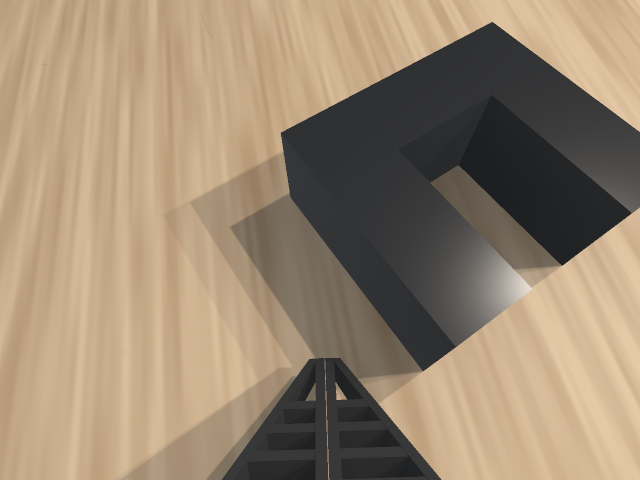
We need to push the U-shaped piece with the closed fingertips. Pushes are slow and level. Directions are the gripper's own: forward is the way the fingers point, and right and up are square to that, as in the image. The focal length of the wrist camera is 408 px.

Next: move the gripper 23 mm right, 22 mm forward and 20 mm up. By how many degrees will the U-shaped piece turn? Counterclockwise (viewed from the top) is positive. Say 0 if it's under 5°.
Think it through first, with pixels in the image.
The push goes from (325, 367) to (400, 257).
In the image, it goes mostly up.
The center of mass is at (449, 175). Projected to the push's height, it's at (441, 192).
The push's line passes through the center of mass.
Pushing up, through the center of mass, slides it with almost no turn.
Answer: 0
